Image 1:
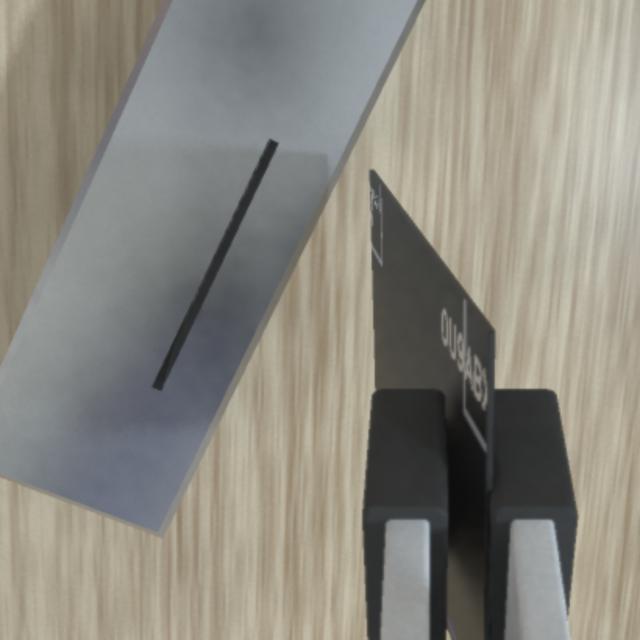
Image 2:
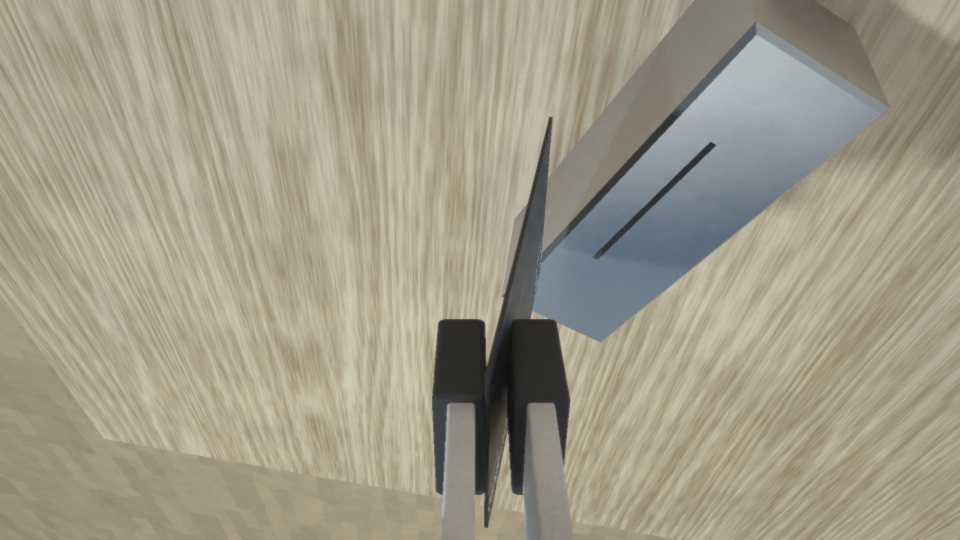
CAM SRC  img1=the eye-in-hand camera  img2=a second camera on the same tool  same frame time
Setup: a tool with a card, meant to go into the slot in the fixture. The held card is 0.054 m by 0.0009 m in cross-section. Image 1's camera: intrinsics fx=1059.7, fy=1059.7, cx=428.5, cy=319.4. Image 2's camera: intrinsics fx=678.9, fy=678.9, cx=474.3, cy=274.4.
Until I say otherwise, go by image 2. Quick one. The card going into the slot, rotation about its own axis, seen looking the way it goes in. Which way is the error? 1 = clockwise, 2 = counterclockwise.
2

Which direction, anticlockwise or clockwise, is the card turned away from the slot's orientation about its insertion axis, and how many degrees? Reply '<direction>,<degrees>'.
anticlockwise,29

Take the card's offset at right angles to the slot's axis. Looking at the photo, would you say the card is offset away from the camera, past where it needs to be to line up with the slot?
No

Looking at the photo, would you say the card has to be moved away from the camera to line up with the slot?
Yes

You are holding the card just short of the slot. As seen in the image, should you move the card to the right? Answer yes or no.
Yes

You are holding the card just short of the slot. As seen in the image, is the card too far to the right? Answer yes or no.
No

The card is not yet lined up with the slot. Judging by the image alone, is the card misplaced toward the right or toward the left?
Toward the left

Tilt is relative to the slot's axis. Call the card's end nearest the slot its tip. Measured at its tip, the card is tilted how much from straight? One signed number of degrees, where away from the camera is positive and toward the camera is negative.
+5°

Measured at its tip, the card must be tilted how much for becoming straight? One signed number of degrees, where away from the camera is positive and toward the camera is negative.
-5°

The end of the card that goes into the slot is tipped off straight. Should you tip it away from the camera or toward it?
toward

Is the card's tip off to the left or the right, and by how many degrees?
The right, 3°

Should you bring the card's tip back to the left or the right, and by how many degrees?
The left, 3°
